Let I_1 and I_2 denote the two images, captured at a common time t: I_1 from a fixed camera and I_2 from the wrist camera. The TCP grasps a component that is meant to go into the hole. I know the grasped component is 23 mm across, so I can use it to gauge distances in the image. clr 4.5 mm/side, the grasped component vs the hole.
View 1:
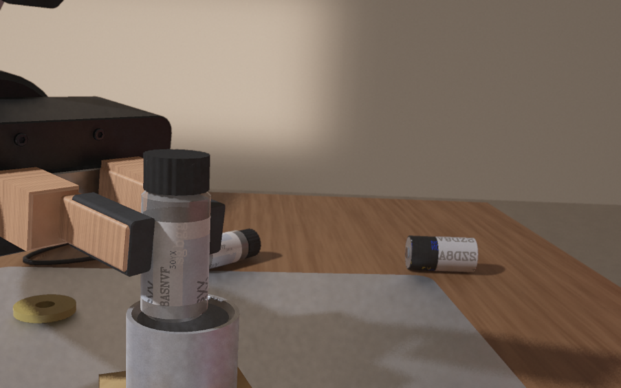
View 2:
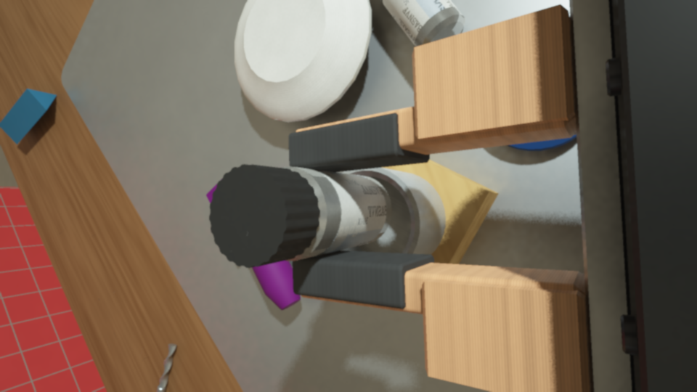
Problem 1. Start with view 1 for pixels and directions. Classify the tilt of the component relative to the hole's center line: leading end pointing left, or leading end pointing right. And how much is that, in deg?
0°
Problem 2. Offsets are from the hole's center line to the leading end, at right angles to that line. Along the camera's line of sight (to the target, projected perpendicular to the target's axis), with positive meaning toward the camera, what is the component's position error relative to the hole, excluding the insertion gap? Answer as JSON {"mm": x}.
{"mm": 3.0}
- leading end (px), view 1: (174, 312)
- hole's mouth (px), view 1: (183, 311)
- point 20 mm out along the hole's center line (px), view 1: (184, 257)
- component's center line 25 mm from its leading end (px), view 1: (175, 242)
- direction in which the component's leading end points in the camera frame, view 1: [-0.06, 0.98, 0.20]
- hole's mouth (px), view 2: (364, 222)
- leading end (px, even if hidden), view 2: (362, 209)
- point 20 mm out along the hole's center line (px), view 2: (335, 226)
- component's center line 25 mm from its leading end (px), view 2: (323, 211)
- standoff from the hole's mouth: 0.0011 m
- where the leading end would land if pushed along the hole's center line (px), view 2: (364, 209)
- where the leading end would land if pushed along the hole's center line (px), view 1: (174, 315)
